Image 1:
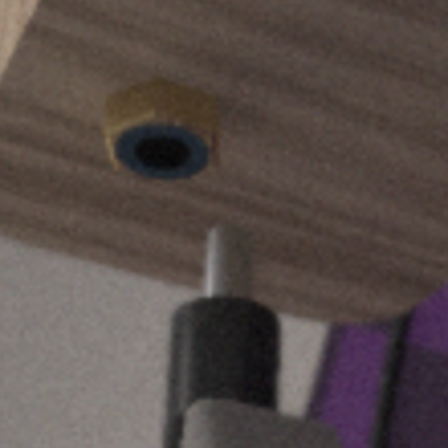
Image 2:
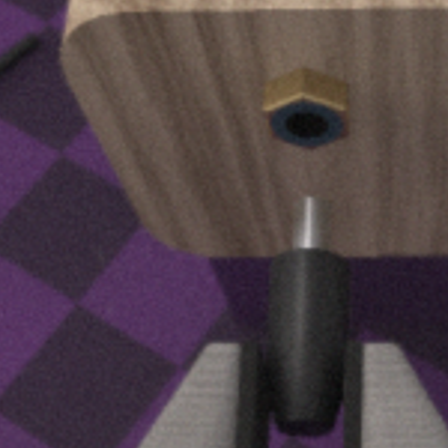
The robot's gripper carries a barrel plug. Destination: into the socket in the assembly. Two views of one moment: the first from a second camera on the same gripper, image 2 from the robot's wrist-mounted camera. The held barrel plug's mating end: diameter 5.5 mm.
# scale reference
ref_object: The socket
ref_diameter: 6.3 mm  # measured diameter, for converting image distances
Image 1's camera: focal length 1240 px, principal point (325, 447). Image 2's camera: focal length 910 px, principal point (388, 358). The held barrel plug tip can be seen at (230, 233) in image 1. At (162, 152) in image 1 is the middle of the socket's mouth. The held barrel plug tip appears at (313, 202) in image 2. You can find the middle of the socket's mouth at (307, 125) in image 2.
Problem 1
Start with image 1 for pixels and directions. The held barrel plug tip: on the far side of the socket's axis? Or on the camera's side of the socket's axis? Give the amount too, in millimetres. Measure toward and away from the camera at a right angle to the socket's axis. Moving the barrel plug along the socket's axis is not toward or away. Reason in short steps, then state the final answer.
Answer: Image 1: tip at (230, 233), socket at (162, 152)
Image 2: tip at (313, 202), socket at (307, 125)
Let g be the gap along the axis, d the offset away from image 1's camera, and s the offset to the right in image 1
s ≈ 7.7 mm
In image 1 it looks 7.8 mm out along the axis: 0.82 g + 0.58 d - 0.02 s = 7.8
In image 2 it looks 1.4 mm across the axis (right is positive): -0.87 d + 0.5 s = 1.4
Solving: g = 7.7 mm, d = 2.8 mm
So: Far side, 2.8 mm

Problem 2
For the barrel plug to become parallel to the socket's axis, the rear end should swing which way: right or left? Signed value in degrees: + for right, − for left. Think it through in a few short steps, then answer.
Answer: Tip at (230, 233)
10 mm back along its center line: (226, 314)
If it were straight, that would be at (227, 315)
The difference has a component of 1.1 px left
At about 9.54 px/mm, that's 1.1 / 9.54 = 0.1 mm
Its rear end leans asin(0.1 / 10) = 1° that way, so its tip points right
So: +1

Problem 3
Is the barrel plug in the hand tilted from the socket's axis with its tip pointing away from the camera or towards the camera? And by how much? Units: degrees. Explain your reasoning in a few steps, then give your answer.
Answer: Tip at (230, 233)
10 mm back along its center line: (226, 314)
If it were straight, that would be at (227, 315)
The difference has a component of 0.3 px towards the camera
At about 4.53 px/mm, that's 0.3 / 4.53 = 0.1 mm
Its rear end leans asin(0.1 / 10) = 1° that way, so its tip points away from the camera
So: Away, 1°
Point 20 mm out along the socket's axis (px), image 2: (301, 248)
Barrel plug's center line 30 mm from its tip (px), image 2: (306, 391)
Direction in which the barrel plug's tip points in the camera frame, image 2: [0.00, -0.92, 0.39]
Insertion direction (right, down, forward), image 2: [0.00, -0.93, 0.38]
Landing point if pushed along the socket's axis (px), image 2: (314, 158)
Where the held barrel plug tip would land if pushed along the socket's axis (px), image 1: (232, 173)

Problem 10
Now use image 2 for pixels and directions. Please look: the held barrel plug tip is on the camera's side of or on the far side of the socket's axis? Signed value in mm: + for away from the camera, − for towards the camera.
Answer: +8.1

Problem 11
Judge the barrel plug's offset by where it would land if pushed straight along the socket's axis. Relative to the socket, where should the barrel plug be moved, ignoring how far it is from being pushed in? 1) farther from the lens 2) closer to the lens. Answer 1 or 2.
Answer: 2
